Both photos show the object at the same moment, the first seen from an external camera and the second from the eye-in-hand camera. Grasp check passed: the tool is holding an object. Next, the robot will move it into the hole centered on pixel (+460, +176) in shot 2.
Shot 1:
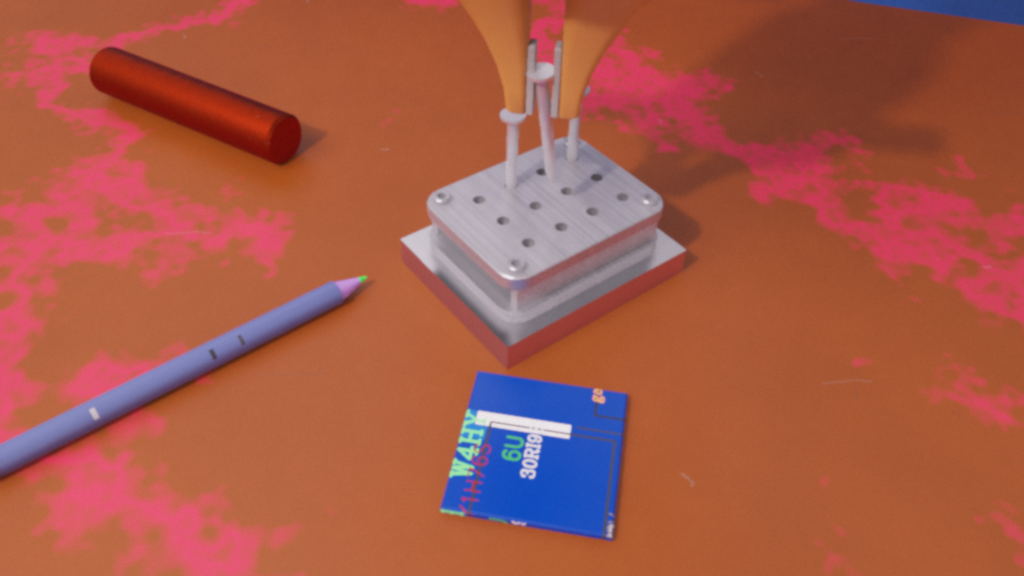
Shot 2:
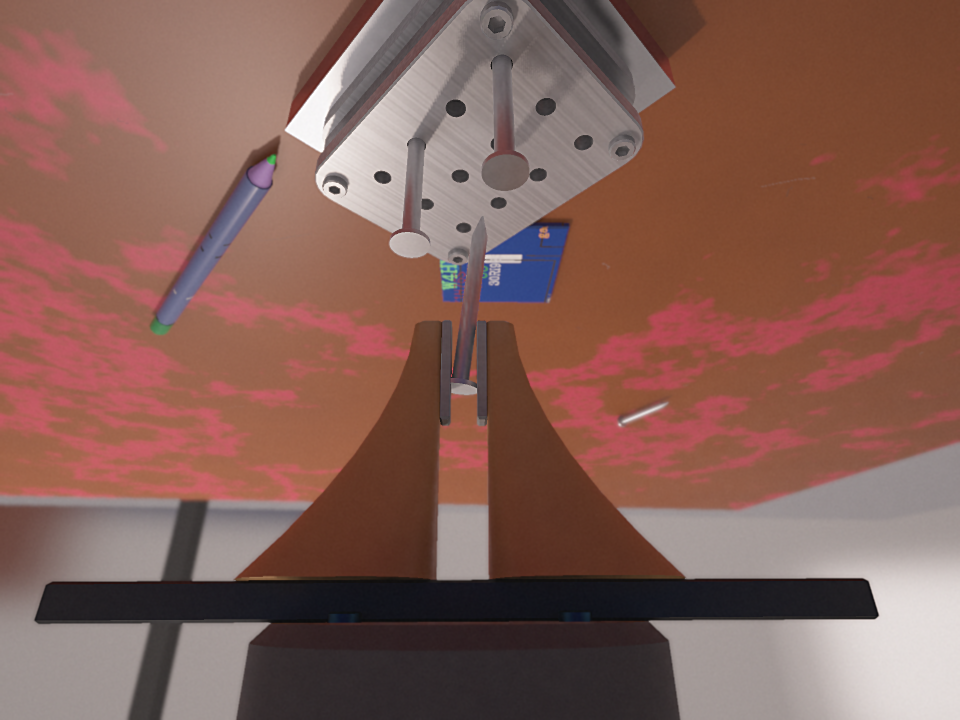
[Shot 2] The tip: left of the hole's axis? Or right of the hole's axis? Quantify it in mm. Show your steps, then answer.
Tip at [482, 216], hole at [460, 176]
Gap along the axis ≈ 10.7 mm
Pushed straight in, it lands at [482, 181]
Its miss has a component of 21.9 px right
Scale that way ≈ 4.27 px/mm
Offset = 21.9 / 4.27 = 5.1 mm
=> 5.1 mm right
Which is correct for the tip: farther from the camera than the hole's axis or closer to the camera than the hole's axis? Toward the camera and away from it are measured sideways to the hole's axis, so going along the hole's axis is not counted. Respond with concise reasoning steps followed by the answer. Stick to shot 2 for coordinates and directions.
Shot 2: tip at [482, 216], hole at [460, 176]
Shot 1: tip at [552, 183], hole at [535, 205]
Let g be the gap along the axis, d the offset away from shot 2's camera, and s the offset to the right in shot 2
s ≈ 5.1 mm
In shot 2 it looks 8.5 mm out along the axis: 0.7 g + 0.71 d - 0.02 s = 8.5
In shot 1 it looks 7.0 mm out along the axis: 0.78 g - 0.62 d - 0.08 s = 7.0
Solving: g = 10.7 mm, d = 1.5 mm
=> farther
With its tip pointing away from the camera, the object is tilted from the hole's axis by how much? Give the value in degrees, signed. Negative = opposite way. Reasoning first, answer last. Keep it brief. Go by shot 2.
If it were straight, the object would be seen about 49° from end-on
It's seen about 55° from end-on
Its rear end leans 55 - 49 = 6° farther from the camera, so its tip points closer to the camera
=> -6
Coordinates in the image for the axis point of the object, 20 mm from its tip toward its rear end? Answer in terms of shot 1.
[547, 132]
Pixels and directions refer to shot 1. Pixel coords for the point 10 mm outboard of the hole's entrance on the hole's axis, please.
[536, 180]
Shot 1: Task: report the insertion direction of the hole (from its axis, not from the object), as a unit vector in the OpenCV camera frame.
[-0.02, 0.72, 0.69]
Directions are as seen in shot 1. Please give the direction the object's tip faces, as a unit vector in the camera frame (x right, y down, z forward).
[0.11, 0.65, 0.75]
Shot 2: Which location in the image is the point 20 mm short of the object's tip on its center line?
[471, 295]
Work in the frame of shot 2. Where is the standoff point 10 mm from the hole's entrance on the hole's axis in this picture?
[459, 209]
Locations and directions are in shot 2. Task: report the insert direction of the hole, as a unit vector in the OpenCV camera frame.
[0.00, -0.90, 0.44]
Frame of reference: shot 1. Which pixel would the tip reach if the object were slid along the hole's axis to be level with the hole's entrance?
[550, 210]
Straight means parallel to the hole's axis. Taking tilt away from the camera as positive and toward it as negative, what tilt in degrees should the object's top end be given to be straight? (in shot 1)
+5°
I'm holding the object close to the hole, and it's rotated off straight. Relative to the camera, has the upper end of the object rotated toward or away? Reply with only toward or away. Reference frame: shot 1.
toward
